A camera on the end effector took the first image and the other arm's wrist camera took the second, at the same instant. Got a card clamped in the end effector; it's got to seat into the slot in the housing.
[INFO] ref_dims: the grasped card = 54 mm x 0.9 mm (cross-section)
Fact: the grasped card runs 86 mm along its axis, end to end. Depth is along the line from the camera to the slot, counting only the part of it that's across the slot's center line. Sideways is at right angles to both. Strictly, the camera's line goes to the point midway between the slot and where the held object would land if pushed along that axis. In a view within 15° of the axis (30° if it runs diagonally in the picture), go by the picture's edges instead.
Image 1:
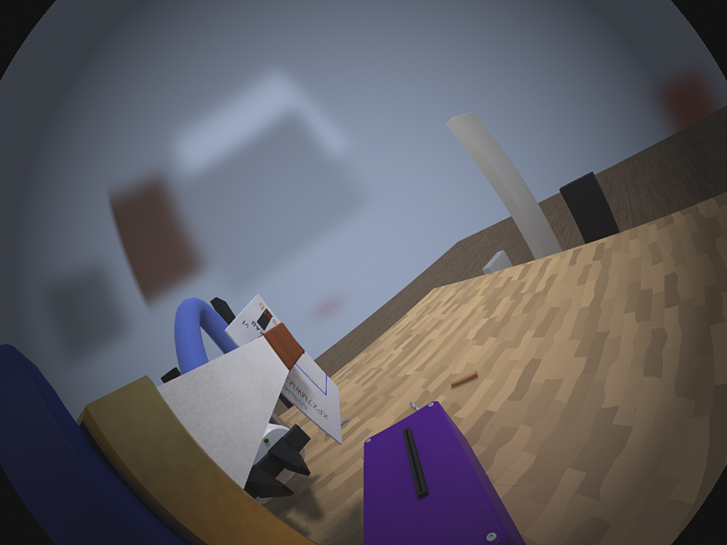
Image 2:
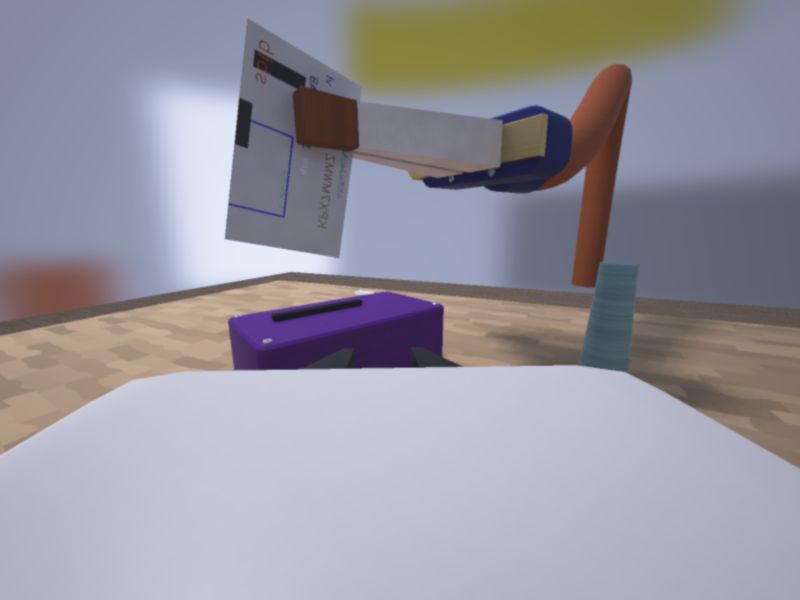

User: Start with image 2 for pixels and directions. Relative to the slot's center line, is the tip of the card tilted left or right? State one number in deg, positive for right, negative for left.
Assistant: -11
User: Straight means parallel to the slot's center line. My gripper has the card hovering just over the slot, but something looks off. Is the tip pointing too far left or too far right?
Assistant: Too far left.
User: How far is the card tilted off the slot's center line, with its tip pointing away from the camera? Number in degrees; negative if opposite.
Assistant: -6
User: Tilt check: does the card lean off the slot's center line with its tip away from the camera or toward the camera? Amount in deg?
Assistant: Toward, 6 degrees
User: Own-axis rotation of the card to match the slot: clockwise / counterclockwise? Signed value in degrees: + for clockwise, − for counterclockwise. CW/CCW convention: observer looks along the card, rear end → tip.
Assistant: 0
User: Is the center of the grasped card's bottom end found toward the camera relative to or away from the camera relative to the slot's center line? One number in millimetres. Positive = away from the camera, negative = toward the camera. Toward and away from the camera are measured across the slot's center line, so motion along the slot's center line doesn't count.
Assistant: -34.7
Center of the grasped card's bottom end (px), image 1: (339, 413)
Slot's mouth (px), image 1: (412, 456)
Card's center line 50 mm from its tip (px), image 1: (286, 359)
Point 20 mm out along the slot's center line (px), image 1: (393, 437)
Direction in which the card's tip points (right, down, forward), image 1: [0.55, 0.80, 0.24]
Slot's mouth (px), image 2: (320, 306)
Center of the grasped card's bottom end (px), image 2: (288, 249)
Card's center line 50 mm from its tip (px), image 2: (301, 139)
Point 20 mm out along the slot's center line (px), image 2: (318, 273)
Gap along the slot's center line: 36.6 mm
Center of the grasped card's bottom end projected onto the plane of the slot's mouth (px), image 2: (294, 324)
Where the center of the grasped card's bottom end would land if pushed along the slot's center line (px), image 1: (372, 447)
